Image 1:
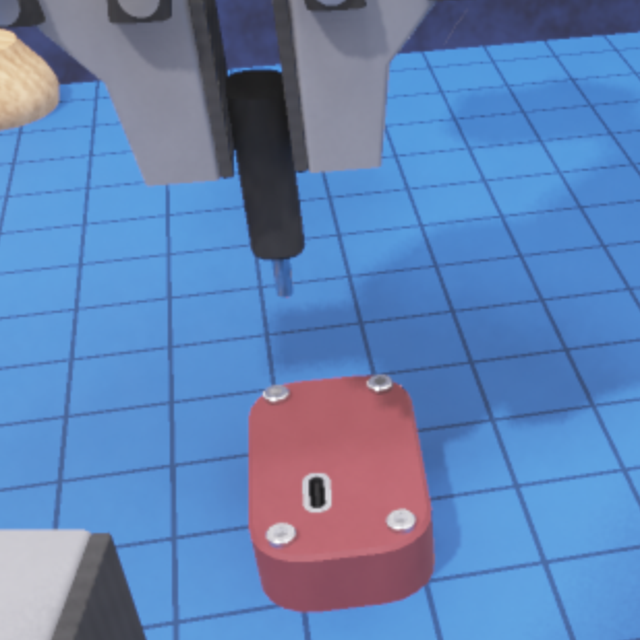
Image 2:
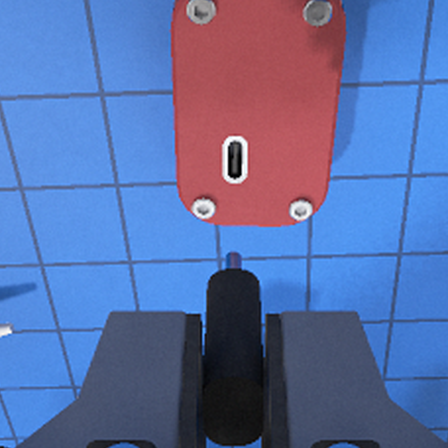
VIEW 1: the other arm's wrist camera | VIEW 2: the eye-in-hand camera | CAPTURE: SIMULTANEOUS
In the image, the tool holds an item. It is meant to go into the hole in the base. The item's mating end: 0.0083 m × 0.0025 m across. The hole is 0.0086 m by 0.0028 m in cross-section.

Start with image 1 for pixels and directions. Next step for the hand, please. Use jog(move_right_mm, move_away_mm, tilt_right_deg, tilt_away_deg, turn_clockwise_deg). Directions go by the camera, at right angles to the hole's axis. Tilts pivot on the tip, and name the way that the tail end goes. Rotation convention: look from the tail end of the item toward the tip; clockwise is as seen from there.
jog(0.0, -3.0, 0, -3, 1)
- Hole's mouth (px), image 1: (316, 492)
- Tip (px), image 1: (284, 285)
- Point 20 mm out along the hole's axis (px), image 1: (302, 398)
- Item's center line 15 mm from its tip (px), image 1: (270, 190)
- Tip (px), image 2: (233, 272)
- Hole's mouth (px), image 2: (235, 160)
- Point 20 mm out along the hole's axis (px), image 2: (234, 218)
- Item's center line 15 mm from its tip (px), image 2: (233, 335)
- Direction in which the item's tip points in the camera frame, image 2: [0.00, -0.63, 0.78]
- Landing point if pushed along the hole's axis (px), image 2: (234, 146)
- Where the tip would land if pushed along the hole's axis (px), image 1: (315, 481)
